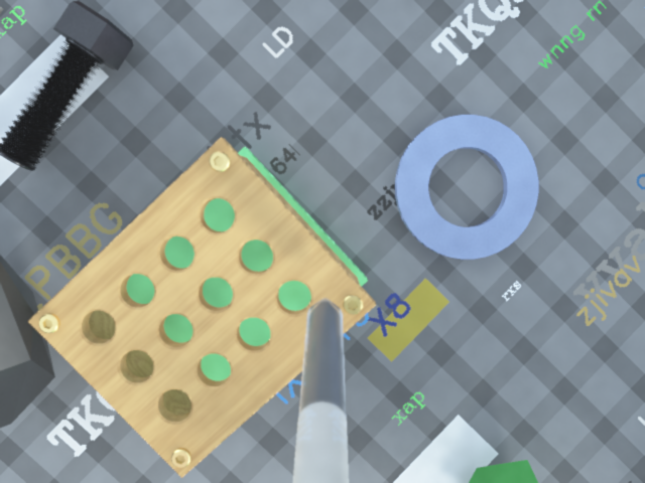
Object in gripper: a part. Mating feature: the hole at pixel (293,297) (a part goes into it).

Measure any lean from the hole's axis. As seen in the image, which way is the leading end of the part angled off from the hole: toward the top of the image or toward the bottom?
top

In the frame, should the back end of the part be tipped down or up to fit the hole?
up

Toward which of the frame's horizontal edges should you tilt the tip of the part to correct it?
Toward the bottom edge

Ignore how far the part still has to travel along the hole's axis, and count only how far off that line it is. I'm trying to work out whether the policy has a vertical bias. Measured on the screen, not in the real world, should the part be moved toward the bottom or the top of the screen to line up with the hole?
Bottom

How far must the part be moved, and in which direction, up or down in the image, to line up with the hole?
1.7 mm down

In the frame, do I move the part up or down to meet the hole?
down

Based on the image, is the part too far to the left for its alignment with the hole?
No

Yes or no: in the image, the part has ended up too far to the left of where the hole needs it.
No

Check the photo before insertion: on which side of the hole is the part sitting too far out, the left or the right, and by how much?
The right, 10.3 mm
